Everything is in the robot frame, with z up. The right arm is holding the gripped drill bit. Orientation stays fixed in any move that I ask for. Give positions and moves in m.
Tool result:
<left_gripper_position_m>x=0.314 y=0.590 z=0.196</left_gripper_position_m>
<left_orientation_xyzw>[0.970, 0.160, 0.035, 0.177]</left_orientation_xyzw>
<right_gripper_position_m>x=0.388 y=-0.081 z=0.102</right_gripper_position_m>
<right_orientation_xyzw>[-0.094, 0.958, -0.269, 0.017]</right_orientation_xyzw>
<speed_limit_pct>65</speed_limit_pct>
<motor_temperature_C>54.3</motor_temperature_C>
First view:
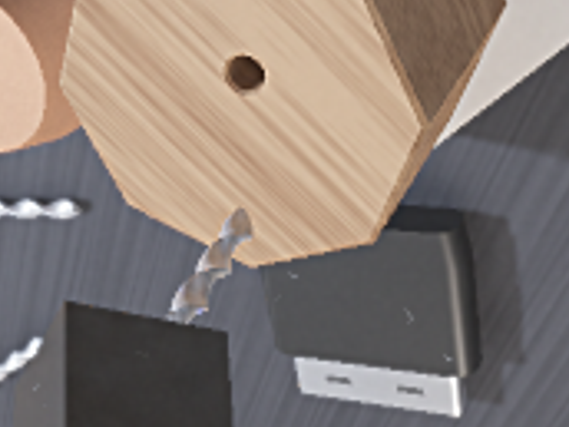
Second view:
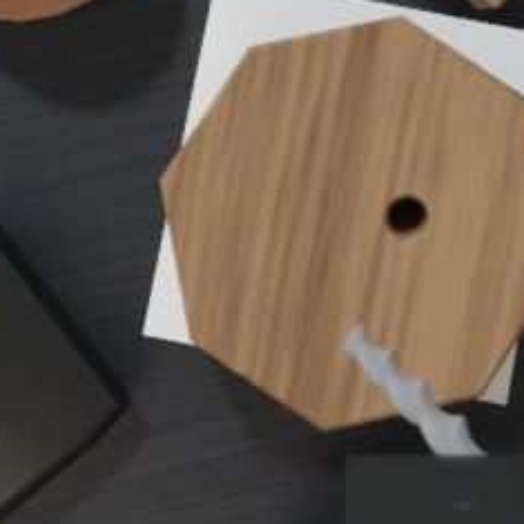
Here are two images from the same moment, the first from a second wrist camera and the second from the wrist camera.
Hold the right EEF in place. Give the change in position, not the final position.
x=0.000 y=0.000 z=0.000
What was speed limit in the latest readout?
65%
